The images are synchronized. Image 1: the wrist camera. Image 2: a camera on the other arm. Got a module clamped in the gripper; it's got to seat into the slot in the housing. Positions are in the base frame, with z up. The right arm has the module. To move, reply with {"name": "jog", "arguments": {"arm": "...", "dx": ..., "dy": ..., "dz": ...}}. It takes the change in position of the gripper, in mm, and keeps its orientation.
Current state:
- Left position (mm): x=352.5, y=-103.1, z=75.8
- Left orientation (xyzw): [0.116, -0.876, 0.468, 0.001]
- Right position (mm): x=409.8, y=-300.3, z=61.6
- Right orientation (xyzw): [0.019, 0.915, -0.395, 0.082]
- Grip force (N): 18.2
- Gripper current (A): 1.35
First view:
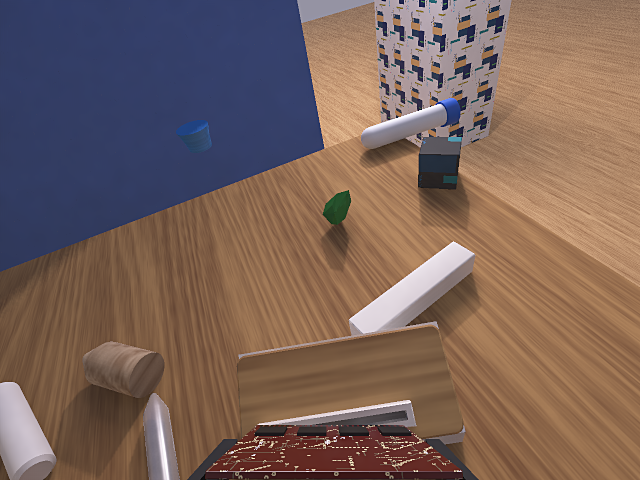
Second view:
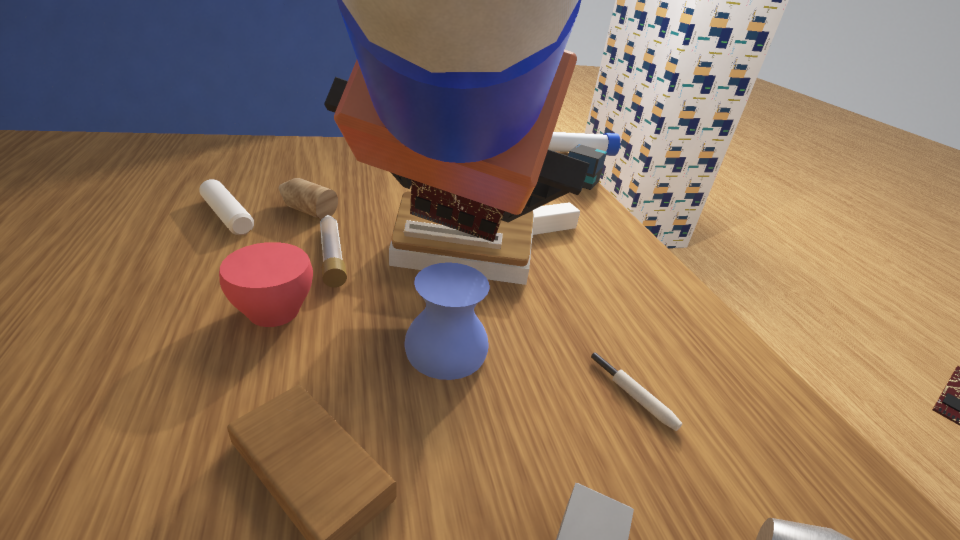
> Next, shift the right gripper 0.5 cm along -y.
{"name": "jog", "arguments": {"arm": "right", "dx": 0.0, "dy": -5.0, "dz": 0.0}}

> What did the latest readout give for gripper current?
1.35 A
